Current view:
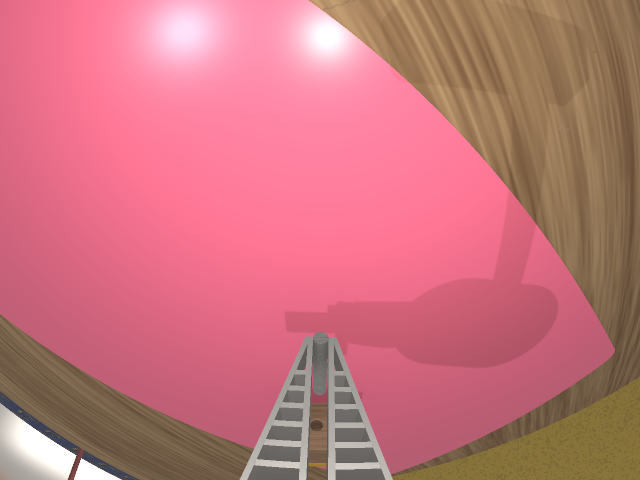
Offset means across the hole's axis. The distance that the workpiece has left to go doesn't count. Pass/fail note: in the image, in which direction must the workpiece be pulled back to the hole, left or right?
Left

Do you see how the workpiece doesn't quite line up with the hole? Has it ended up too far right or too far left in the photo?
It's ended up too far right.

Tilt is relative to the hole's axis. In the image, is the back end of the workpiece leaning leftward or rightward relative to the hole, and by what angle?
Rightward, 2°

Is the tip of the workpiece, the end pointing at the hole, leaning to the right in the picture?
No

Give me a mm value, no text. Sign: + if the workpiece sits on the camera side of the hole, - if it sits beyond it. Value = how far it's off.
-1.7

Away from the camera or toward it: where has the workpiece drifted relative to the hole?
Away from it

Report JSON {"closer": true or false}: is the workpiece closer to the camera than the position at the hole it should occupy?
{"closer": false}
